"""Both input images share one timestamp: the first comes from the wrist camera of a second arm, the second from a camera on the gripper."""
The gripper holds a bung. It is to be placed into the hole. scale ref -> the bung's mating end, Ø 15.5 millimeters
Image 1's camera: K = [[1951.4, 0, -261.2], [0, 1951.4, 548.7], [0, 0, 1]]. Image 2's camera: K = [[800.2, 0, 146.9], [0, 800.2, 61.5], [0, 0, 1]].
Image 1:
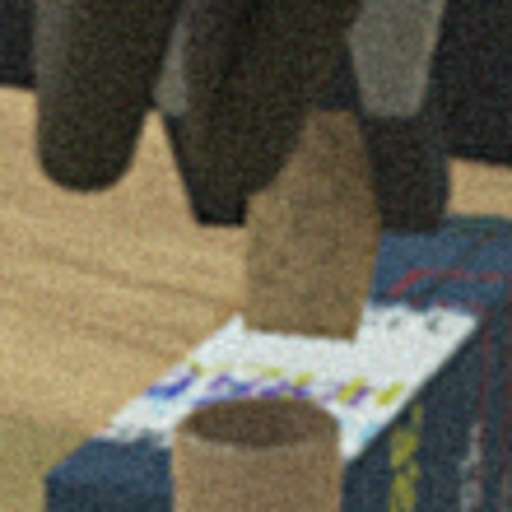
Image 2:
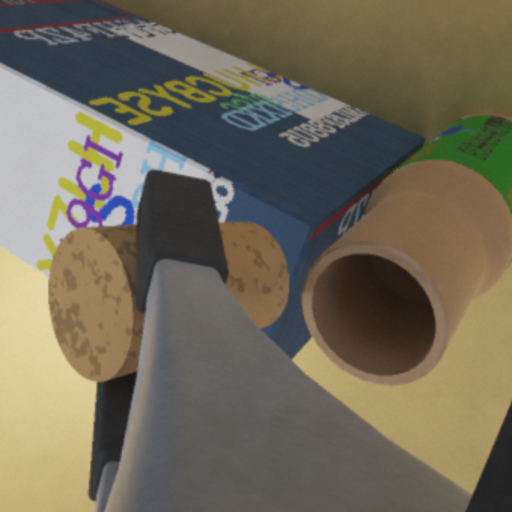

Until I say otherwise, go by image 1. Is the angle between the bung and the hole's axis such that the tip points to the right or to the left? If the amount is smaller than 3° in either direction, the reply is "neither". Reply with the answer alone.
Left
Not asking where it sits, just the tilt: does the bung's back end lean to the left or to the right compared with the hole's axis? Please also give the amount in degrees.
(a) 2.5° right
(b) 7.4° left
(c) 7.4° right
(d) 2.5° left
c
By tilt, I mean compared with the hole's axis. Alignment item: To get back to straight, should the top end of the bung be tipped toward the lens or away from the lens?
The top end should be tipped 19.6° toward the lens.
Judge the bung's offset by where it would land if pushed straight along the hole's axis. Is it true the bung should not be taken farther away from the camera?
Yes
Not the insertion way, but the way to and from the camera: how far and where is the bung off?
14 mm too far from the camera
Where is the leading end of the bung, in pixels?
(298, 337)
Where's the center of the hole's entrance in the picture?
(256, 422)
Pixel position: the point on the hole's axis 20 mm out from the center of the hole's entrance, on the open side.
(256, 253)
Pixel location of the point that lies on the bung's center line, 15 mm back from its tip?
(316, 210)
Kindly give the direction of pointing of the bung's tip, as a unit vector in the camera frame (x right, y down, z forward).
[-0.11, 0.99, 0.13]
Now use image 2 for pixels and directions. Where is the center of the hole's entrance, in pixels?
(371, 314)
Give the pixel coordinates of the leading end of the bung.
(249, 274)
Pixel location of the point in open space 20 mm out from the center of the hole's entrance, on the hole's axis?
(315, 384)
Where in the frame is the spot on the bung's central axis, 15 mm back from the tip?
(161, 290)
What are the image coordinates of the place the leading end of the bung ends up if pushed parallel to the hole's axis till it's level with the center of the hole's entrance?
(266, 261)
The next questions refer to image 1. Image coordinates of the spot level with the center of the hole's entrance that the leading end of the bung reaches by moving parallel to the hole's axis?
(297, 378)
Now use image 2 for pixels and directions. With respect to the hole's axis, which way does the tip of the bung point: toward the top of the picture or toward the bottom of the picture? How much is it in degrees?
6.6° down
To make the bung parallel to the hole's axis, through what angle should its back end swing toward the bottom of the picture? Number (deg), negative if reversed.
+6.6
